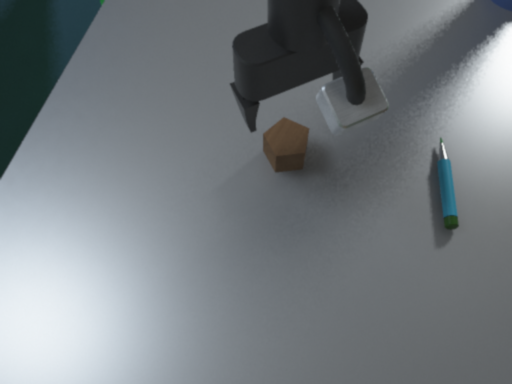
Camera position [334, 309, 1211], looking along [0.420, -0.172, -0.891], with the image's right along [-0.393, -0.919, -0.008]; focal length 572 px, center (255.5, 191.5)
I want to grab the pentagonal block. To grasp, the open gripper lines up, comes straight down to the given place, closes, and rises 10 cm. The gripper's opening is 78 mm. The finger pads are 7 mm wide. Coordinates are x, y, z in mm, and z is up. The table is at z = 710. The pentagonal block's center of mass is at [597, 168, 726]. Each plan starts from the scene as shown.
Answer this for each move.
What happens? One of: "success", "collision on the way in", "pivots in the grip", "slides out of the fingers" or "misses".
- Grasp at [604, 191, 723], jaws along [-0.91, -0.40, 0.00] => slides out of the fingers
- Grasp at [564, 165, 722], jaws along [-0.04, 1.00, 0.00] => misses
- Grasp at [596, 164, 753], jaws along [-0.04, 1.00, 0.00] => misses
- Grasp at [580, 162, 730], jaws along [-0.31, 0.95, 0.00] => slides out of the fingers
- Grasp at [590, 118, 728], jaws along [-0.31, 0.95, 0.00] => collision on the way in
